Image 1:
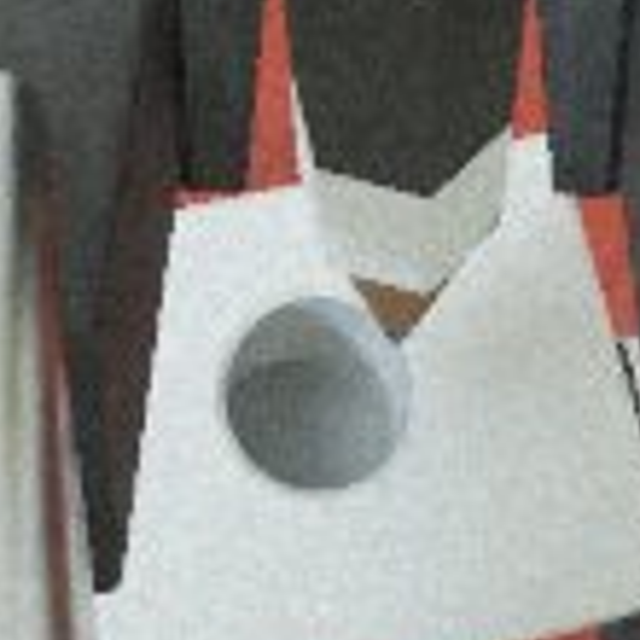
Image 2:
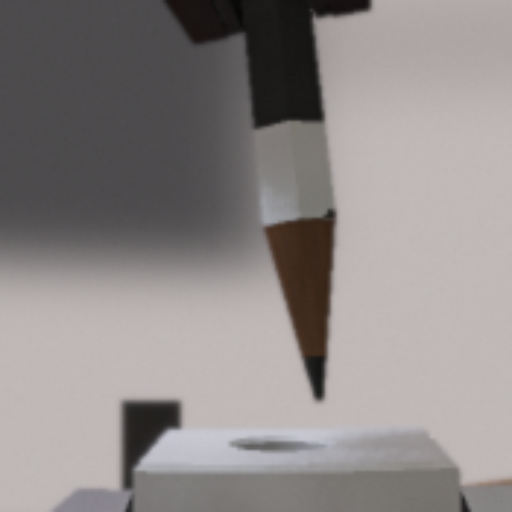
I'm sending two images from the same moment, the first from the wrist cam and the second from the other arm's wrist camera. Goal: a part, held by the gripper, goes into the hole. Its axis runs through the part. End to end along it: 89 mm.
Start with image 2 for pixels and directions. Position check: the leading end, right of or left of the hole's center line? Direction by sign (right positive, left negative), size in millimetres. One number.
+5
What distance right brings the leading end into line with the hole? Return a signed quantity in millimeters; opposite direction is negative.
-5
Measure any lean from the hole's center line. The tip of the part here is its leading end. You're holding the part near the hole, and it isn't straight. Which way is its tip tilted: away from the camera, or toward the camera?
toward
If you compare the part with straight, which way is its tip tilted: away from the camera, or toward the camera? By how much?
Toward the camera, 8 degrees
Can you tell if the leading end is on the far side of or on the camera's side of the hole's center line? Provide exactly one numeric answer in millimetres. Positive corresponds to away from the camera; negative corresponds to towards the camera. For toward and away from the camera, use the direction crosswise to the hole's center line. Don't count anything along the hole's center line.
+1
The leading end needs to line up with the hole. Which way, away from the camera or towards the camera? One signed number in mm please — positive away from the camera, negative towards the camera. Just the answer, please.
-1
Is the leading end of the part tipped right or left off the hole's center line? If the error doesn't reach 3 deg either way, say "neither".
right
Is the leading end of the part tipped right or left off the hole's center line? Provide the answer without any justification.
right
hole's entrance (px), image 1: [320, 390]
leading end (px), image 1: [398, 336]
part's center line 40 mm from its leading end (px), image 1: [400, 49]
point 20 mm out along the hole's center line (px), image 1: [355, 323]
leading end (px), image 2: [319, 401]
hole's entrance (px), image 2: [282, 443]
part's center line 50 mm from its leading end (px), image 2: [278, 29]
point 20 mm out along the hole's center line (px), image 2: [280, 284]
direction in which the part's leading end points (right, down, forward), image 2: [0.11, 0.93, -0.35]
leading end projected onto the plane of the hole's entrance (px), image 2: [320, 441]
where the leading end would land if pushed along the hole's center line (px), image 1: [388, 352]
